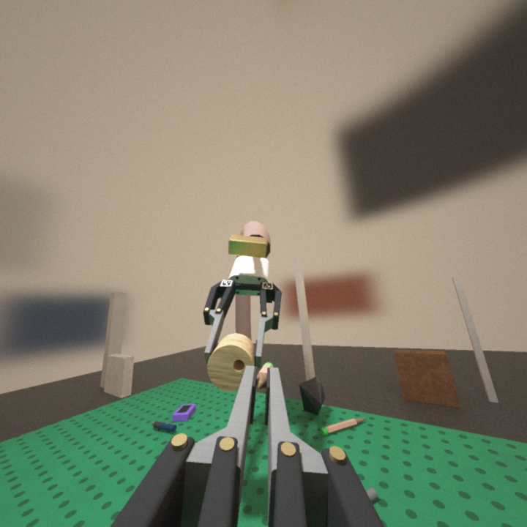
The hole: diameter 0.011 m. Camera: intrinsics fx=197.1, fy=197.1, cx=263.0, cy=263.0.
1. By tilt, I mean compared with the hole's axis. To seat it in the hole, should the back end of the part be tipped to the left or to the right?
right
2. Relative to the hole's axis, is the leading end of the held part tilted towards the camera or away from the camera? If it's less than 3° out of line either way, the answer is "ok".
Away
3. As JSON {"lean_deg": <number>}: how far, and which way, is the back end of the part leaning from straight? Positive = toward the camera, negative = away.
{"lean_deg": 19}
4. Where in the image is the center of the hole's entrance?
[238, 365]
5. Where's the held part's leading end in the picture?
[268, 368]
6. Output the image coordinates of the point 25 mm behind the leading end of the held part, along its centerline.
[266, 371]
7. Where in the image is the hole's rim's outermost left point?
[233, 364]
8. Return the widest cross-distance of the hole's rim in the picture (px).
12
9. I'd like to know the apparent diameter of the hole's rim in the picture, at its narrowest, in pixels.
12
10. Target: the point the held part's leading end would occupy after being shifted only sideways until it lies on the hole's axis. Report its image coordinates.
[238, 366]
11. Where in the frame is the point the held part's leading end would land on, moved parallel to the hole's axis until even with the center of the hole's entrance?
[268, 367]
